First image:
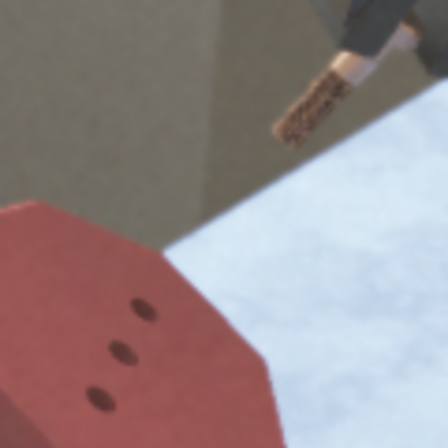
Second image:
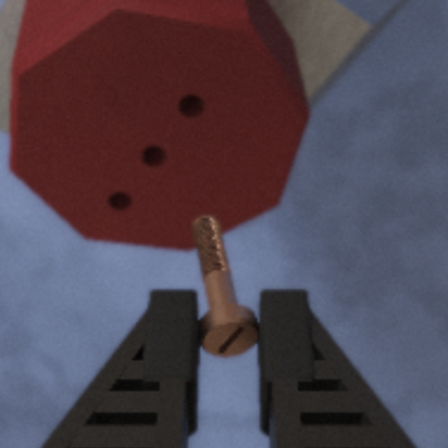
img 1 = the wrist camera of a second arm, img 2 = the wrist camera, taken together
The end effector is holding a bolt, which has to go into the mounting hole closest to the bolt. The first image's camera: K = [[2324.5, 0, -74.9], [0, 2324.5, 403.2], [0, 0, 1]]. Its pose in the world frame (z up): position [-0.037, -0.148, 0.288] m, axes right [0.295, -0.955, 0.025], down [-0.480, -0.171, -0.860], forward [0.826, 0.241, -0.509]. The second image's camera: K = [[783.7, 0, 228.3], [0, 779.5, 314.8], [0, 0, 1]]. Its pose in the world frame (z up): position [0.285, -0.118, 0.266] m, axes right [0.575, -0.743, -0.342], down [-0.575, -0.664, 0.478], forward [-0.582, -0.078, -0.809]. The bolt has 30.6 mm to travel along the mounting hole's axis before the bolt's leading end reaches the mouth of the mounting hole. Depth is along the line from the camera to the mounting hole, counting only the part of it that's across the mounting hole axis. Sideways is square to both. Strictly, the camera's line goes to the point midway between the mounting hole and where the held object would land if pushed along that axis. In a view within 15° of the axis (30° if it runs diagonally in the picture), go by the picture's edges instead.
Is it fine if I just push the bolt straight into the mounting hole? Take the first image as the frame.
No. Tilt the bolt's rear end 5 deg to the left and 3 deg nearer to the camera, pivoting on its leading end. Move the bolt 0.9 mm nearer to the camera. Then guide it straight in.
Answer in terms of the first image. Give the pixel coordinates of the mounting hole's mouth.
[144, 310]
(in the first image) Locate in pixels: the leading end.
[285, 137]
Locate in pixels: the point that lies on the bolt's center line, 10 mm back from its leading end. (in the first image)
[339, 79]
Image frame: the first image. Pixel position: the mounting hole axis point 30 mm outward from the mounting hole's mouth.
[278, 141]
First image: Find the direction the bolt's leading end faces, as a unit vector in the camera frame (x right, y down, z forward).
[-0.57, 0.64, 0.52]
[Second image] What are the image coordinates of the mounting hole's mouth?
[191, 106]
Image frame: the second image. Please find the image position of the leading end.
[205, 225]
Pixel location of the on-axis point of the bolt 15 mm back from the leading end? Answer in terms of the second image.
[222, 303]
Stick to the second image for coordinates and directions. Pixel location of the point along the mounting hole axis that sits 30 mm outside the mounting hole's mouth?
[199, 225]
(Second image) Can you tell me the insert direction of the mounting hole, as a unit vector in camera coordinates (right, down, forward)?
[-0.07, -0.74, 0.67]
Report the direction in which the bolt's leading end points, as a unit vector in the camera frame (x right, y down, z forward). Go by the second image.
[-0.16, -0.74, 0.65]
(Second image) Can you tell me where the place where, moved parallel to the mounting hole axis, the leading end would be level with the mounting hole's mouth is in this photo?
[196, 104]
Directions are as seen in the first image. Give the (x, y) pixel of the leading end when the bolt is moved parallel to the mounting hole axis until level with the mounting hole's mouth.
[148, 309]
